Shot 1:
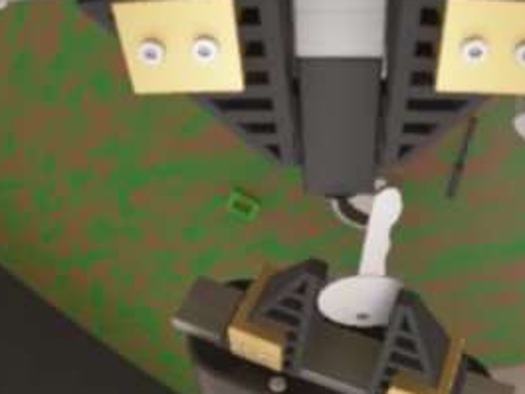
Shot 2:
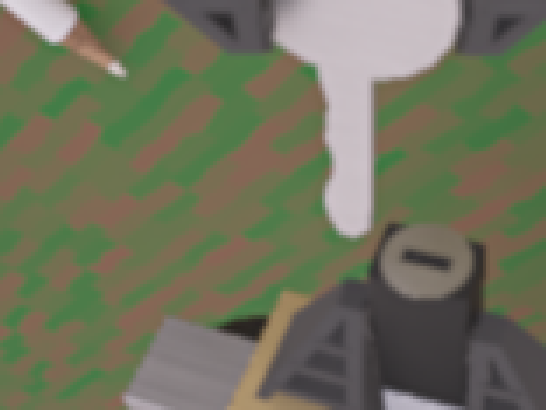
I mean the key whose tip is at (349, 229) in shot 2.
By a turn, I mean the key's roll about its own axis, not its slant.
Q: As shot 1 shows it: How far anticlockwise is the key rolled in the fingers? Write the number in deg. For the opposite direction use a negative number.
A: 20

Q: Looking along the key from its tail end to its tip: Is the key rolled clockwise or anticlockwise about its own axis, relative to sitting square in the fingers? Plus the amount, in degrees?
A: Clockwise, 20°

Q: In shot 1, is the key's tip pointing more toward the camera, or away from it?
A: Toward

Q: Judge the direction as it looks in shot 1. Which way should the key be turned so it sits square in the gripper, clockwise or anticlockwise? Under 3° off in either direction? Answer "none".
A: Clockwise

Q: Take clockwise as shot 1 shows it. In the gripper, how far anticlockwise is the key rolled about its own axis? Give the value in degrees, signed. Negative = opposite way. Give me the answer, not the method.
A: 20
